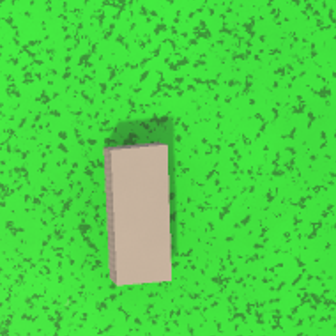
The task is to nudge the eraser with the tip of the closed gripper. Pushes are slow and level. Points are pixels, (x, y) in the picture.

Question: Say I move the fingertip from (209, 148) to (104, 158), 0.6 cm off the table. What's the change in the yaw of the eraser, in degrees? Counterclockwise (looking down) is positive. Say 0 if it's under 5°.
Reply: 44
